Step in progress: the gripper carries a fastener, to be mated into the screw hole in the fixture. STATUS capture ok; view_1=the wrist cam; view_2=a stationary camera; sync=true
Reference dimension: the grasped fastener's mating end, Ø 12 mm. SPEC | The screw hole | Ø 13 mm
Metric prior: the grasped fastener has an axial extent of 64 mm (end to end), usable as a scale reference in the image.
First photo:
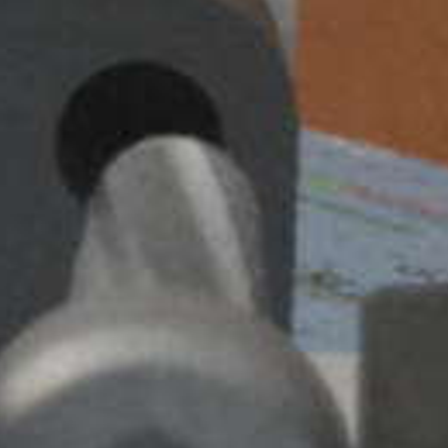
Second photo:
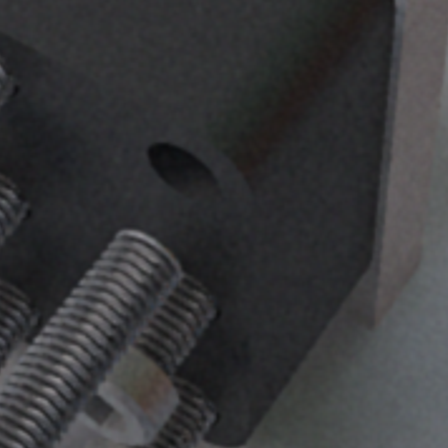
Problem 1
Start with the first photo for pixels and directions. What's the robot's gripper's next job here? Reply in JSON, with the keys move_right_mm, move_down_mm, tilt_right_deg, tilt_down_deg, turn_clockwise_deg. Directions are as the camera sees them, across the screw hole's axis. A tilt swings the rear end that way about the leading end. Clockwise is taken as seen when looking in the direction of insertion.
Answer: {"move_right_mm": -2.6, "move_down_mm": -2.4, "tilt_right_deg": 1, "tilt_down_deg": 0, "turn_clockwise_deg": 0}
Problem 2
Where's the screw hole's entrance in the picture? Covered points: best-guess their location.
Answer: [139, 144]
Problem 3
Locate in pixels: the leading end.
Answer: [173, 216]
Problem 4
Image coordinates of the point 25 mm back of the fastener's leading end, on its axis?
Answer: [167, 308]
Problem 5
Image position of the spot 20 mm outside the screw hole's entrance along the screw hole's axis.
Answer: [134, 202]
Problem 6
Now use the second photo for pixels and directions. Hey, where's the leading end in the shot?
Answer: [150, 255]
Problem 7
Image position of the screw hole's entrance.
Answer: [184, 172]
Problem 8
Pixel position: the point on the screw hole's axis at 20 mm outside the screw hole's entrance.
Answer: [111, 270]
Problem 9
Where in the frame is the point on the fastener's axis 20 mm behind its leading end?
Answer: [74, 354]
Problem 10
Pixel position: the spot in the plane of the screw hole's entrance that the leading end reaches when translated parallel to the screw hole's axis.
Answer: [199, 189]
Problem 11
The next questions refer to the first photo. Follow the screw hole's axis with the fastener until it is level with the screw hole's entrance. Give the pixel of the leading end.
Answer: [174, 176]
